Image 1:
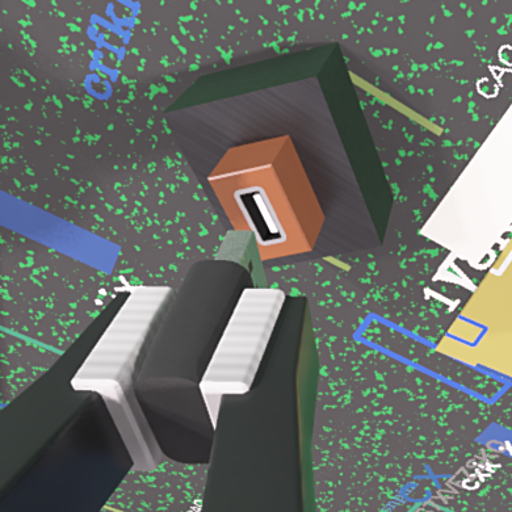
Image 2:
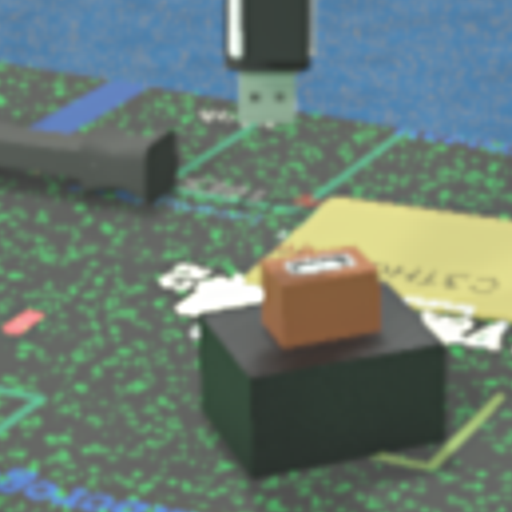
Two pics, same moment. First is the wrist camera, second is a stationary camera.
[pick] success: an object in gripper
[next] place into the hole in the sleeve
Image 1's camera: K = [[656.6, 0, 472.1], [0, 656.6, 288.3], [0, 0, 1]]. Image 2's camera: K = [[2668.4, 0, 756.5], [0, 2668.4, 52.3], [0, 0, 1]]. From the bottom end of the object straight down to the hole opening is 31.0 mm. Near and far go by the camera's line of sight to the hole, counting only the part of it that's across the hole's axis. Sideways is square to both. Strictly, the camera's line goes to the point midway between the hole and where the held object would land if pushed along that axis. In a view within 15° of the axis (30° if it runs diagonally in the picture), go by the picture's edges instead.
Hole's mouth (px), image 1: (260, 216)
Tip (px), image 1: (248, 258)
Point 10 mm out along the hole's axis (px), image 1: (247, 241)
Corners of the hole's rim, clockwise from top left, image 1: (238, 194), (259, 190), (282, 237), (262, 241)
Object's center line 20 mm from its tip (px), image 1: (216, 340)
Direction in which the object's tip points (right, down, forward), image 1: [-0.02, -0.64, 0.77]
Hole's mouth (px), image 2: (320, 263)
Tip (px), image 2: (266, 120)
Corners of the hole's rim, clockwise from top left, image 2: (289, 264), (342, 255), (350, 263), (296, 272)
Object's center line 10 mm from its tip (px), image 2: (267, 76)
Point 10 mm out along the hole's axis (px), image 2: (319, 221)
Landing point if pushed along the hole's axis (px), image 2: (268, 251)
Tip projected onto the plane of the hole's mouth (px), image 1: (292, 174)

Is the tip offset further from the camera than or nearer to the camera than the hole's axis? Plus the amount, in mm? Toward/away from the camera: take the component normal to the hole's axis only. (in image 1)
13.4 mm nearer

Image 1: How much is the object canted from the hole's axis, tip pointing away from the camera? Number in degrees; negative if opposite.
-1

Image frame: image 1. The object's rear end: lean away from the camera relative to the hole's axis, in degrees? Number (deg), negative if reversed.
1

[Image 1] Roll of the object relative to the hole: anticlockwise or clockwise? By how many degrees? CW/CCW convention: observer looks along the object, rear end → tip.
14 degrees clockwise

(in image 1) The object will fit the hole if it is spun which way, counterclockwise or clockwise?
counterclockwise

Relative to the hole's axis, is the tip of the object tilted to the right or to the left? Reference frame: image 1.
Left

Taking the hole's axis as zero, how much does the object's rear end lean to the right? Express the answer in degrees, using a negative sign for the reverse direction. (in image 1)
4

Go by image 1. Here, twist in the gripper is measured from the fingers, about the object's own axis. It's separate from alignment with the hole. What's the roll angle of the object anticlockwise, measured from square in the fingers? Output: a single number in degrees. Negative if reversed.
0

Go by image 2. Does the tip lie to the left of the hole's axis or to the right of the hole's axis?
Left

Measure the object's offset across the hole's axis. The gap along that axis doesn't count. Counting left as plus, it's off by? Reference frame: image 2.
11.1 mm

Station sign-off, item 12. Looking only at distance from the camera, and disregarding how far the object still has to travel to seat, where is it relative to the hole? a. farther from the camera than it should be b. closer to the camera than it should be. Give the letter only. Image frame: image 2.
a

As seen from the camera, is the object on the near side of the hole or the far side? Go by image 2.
far

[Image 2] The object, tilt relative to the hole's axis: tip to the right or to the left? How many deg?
3 degrees left
